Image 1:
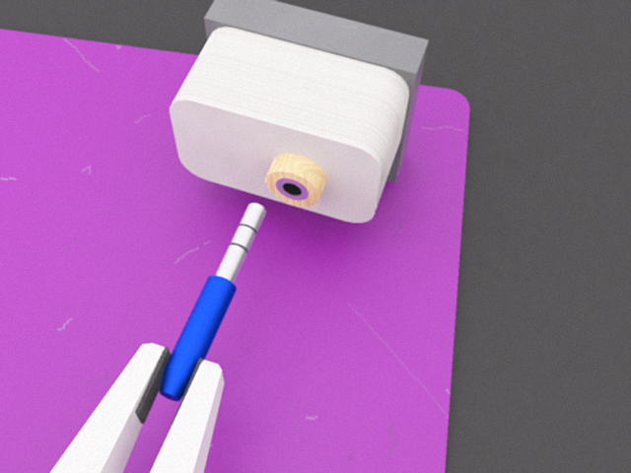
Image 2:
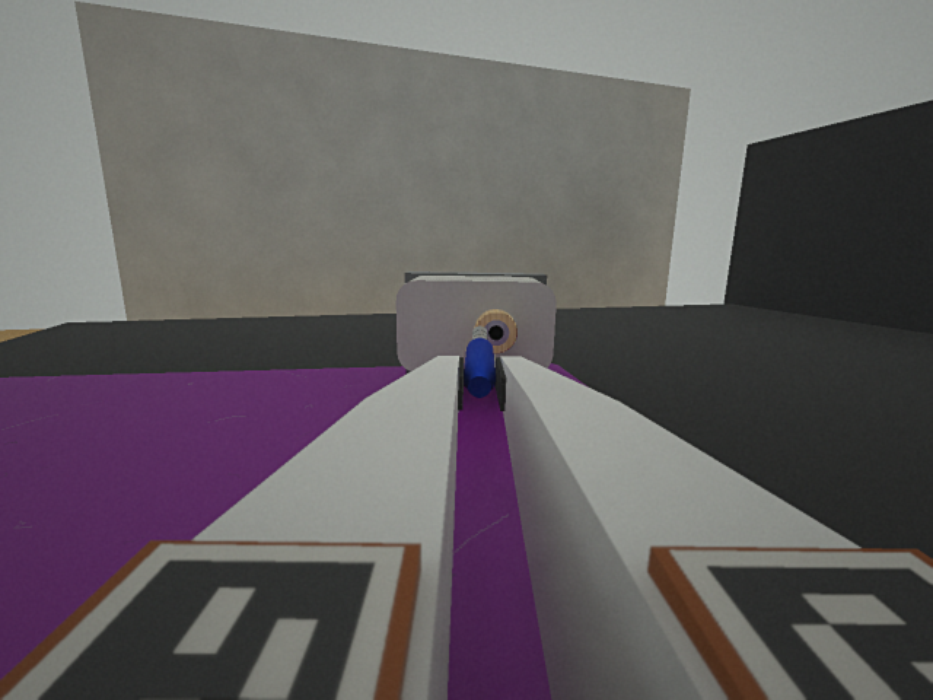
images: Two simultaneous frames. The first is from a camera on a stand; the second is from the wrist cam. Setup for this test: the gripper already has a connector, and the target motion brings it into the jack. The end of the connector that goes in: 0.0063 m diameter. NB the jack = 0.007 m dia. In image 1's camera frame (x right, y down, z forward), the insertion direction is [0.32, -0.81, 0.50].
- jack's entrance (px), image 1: (292, 189)
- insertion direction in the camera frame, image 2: [0.01, -0.23, 0.97]
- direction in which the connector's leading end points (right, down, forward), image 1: [0.34, -0.81, 0.47]
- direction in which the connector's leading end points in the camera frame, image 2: [0.03, -0.26, 0.97]
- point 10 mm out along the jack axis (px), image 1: (282, 212)
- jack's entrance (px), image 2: (496, 332)

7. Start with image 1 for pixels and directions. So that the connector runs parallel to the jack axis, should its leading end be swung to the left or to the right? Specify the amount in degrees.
left, 1°

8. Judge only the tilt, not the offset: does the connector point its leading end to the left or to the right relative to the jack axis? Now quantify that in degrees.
right, 1°
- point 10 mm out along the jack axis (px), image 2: (497, 337)
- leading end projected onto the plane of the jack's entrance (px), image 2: (479, 327)
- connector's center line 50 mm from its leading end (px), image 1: (195, 339)
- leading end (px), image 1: (258, 207)

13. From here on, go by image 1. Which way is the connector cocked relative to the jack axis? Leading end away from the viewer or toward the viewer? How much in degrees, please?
toward, 2°

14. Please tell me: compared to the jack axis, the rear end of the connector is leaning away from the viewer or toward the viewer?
away
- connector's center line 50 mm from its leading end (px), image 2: (479, 367)
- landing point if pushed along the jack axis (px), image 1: (270, 179)
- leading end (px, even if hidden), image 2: (480, 332)
